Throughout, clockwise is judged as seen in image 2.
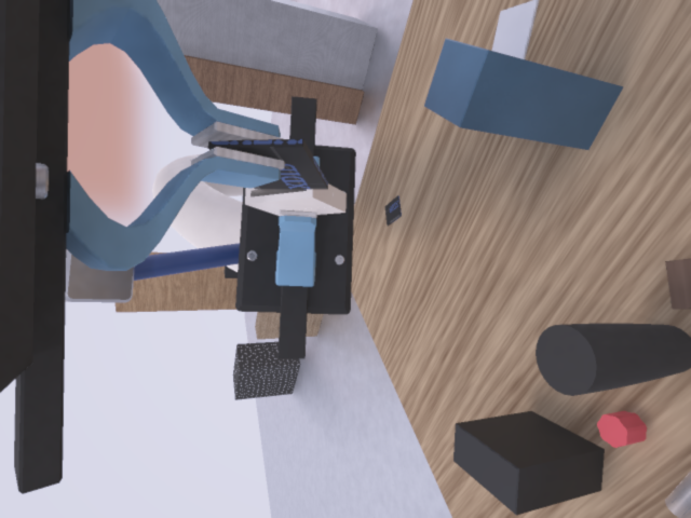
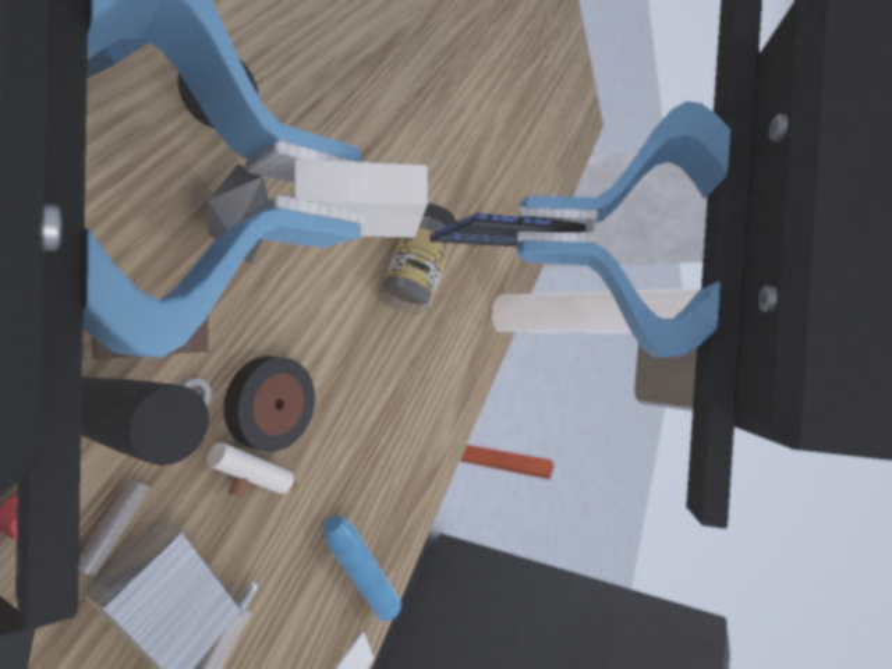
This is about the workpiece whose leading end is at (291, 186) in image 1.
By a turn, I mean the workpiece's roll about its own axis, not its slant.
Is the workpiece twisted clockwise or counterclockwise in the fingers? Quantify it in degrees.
counterclockwise, 2°
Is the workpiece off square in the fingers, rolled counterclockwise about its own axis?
yes
